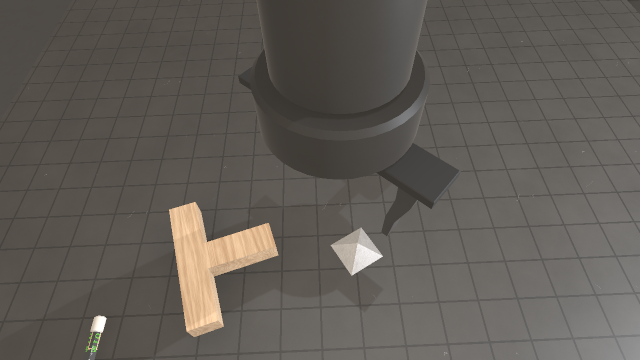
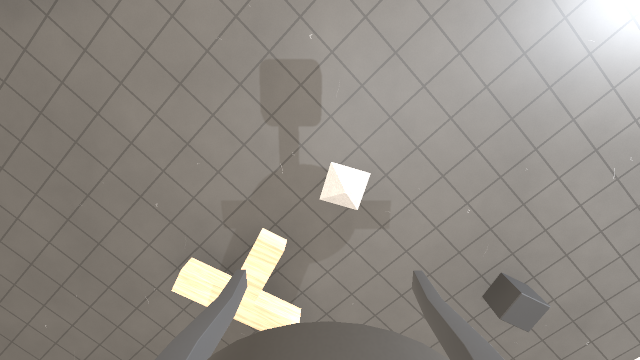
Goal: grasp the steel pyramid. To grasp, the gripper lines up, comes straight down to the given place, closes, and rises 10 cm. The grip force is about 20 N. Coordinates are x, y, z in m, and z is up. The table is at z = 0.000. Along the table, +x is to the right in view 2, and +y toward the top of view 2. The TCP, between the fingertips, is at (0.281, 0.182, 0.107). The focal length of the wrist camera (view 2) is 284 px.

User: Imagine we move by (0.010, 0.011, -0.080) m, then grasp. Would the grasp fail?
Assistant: Yes
